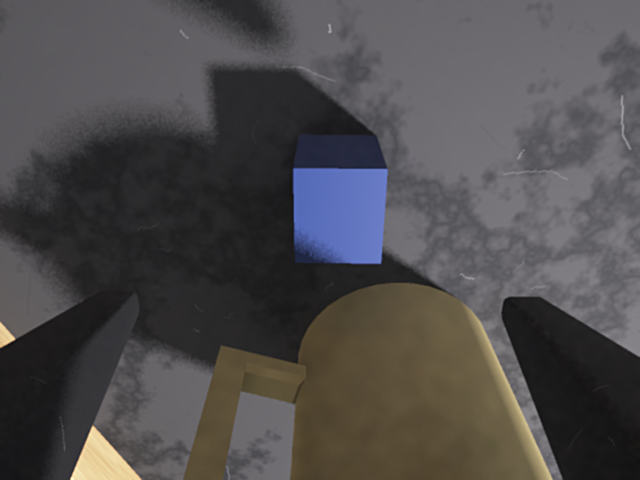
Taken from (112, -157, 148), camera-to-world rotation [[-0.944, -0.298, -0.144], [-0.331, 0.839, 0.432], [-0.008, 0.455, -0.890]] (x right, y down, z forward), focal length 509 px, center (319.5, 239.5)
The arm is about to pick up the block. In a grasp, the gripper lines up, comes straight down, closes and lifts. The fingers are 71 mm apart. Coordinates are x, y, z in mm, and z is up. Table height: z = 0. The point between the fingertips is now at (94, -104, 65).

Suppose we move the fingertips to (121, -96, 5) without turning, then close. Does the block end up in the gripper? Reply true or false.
false

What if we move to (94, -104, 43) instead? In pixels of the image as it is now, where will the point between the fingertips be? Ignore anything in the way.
(321, 249)

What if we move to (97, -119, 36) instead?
(332, 177)

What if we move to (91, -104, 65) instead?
(334, 308)

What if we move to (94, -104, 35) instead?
(321, 235)

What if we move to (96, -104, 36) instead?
(315, 234)

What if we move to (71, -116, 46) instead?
(438, 241)

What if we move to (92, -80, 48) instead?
(295, 342)
